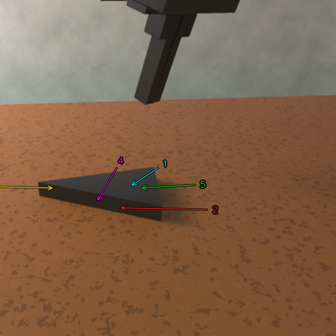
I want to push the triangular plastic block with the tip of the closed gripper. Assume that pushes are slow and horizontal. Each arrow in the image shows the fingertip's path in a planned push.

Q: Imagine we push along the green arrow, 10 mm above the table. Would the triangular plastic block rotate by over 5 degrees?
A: No.
